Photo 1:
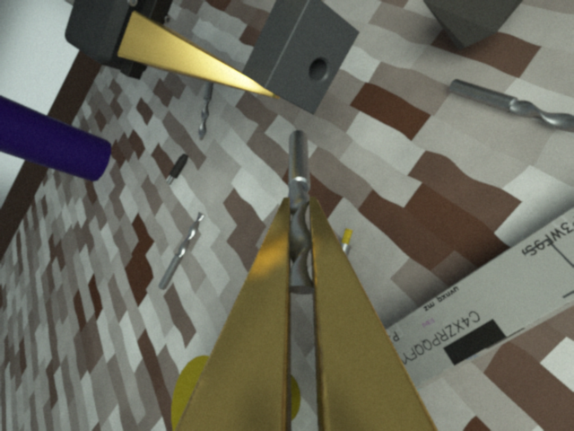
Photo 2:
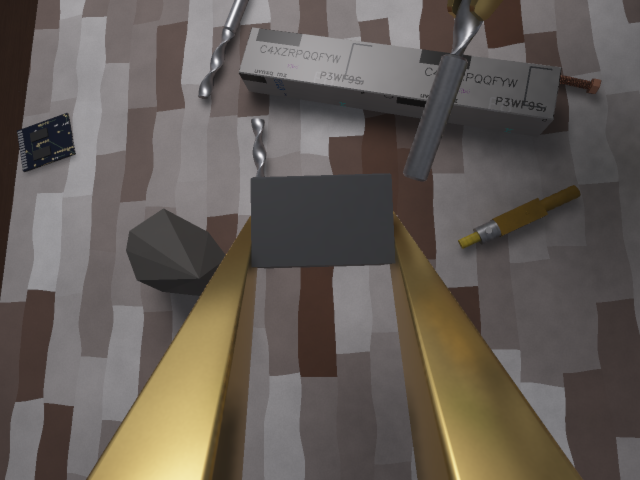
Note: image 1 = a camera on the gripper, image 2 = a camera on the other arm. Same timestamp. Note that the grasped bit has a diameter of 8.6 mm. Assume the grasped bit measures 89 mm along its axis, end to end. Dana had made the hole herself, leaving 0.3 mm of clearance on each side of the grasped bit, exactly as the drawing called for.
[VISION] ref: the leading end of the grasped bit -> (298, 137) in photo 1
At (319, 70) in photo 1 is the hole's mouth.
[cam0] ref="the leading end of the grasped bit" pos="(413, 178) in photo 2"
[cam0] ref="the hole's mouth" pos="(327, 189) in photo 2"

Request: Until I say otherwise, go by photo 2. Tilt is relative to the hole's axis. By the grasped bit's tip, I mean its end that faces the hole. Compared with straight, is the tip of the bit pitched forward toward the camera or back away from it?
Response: The tip is pitched back away from the camera.

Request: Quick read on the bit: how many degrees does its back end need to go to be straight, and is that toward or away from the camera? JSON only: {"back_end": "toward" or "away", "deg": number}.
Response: {"back_end": "away", "deg": 20}

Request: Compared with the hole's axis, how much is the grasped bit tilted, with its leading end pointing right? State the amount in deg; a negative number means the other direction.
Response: -20

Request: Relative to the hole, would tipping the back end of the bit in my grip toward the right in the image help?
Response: No
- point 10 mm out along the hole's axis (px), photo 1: (331, 76)
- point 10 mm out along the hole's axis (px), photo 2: (326, 159)
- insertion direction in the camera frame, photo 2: [0.03, 1.00, -0.09]

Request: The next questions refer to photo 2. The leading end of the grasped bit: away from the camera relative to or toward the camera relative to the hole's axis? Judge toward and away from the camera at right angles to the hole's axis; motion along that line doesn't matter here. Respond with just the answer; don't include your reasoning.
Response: away

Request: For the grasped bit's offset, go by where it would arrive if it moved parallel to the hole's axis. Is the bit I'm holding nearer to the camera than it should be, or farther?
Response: It's farther than it should be.
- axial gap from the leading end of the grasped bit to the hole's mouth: 3.8 mm
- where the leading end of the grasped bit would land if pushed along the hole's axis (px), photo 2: (414, 189)
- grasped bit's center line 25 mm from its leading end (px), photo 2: (439, 105)
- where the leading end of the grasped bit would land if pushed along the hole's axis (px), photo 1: (294, 134)
